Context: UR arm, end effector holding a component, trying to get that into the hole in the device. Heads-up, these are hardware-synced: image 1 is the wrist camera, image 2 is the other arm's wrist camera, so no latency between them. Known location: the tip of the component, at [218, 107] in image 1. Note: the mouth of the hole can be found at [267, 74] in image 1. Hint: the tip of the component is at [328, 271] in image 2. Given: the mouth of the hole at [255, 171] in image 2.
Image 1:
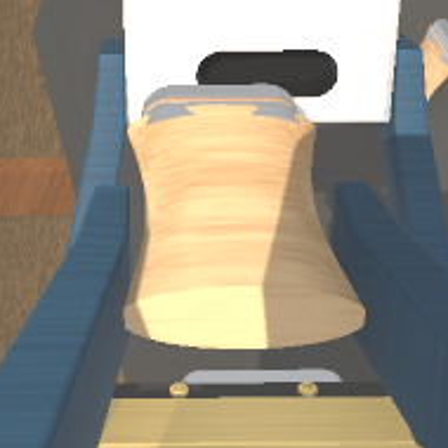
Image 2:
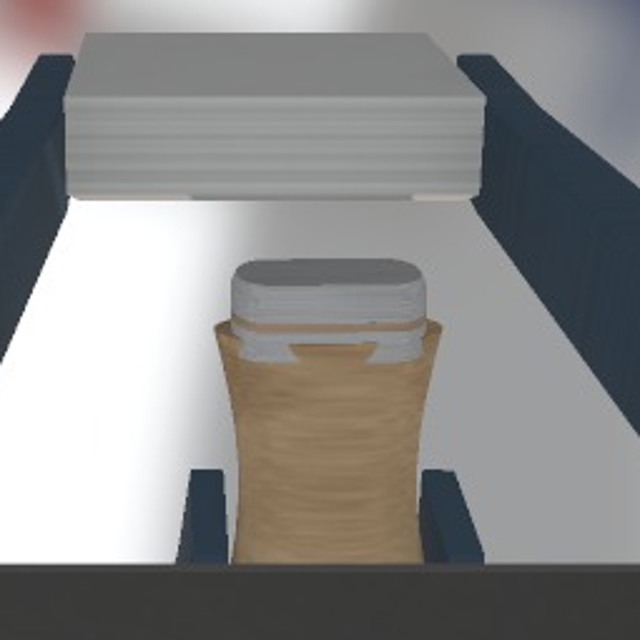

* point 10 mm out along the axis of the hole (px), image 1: [273, 93]
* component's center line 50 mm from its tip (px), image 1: [238, 275]
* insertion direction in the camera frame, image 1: [0.01, -0.37, 0.93]
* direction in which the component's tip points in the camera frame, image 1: [0.02, -0.47, 0.88]
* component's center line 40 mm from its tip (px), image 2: [327, 516]
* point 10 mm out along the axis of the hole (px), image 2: [254, 232]
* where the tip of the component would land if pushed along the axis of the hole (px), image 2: [331, 171]
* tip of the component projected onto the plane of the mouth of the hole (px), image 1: [212, 75]
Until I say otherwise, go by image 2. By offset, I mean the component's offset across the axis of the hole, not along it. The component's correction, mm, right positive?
-11.4 mm
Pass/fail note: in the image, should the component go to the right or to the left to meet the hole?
To the left
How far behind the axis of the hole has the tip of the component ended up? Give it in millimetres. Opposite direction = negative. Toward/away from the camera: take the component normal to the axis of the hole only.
1.4
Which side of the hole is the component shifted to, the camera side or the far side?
The far side, 1.4 mm.
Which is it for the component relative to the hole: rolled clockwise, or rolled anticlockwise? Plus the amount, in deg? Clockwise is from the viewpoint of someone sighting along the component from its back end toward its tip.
0.0 degrees
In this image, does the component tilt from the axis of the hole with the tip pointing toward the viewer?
no
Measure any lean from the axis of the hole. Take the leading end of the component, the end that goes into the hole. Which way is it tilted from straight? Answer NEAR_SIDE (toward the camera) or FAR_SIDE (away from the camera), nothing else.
FAR_SIDE
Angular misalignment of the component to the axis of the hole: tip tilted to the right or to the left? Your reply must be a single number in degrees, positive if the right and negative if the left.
-1.3
